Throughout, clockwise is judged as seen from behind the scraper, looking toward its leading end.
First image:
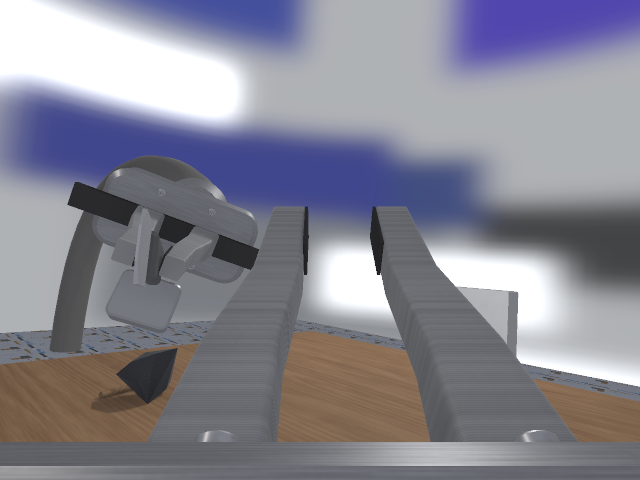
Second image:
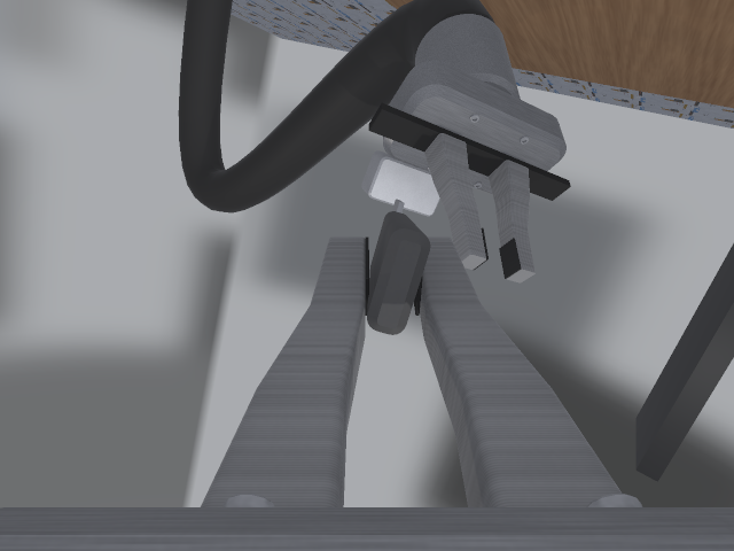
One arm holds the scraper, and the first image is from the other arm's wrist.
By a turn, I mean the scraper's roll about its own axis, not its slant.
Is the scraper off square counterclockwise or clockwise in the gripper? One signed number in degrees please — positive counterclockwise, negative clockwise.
-15.7
